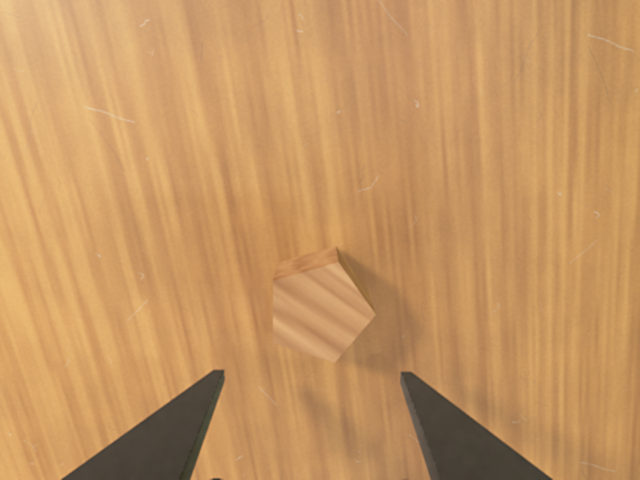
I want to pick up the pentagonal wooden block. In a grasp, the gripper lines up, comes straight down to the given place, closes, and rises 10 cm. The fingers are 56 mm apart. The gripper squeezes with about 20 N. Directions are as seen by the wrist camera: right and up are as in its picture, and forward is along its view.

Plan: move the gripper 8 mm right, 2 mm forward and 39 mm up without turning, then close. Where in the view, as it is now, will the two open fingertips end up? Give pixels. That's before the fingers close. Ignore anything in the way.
(251, 251) and (425, 254)

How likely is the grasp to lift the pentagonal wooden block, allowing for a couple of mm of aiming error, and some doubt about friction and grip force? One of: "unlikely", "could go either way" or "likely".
unlikely
